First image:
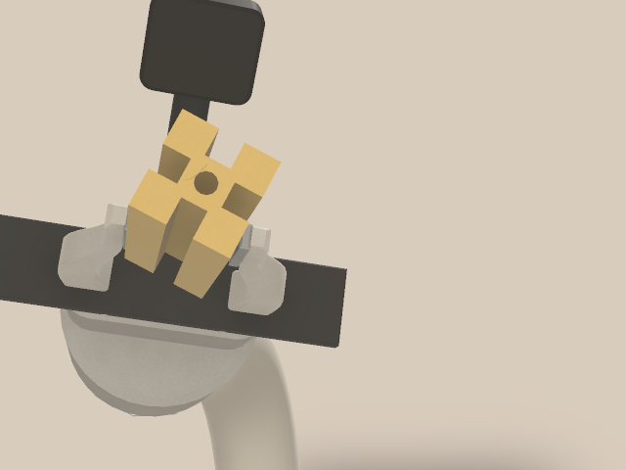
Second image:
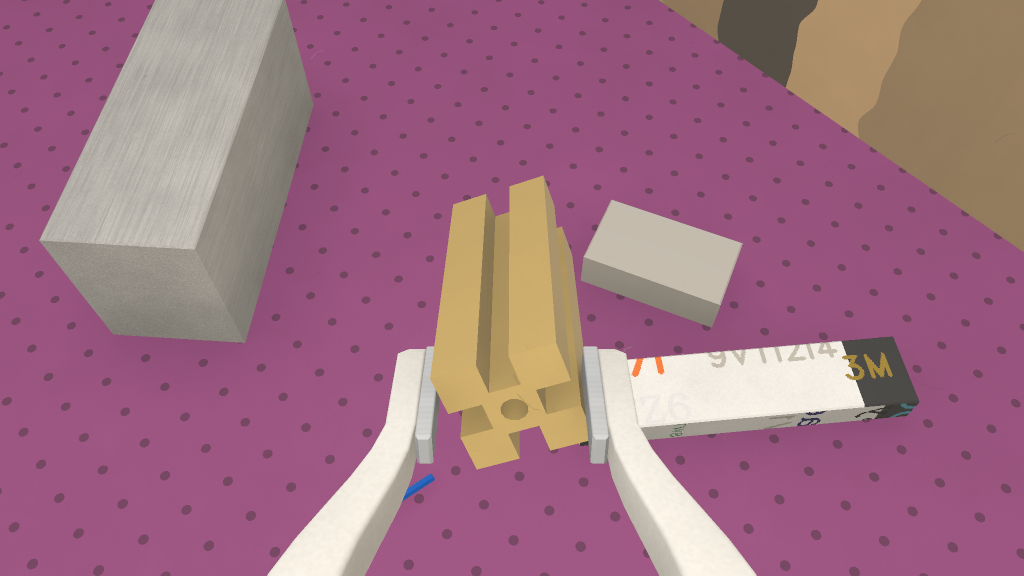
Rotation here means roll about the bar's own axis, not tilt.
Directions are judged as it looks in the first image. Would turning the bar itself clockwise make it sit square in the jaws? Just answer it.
No
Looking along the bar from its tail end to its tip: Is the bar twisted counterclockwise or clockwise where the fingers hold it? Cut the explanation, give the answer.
Counterclockwise
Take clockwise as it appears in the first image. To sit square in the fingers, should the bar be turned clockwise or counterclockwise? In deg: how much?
19 degrees counterclockwise
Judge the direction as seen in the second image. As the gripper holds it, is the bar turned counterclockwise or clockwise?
Counterclockwise
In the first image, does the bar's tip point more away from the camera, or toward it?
Toward
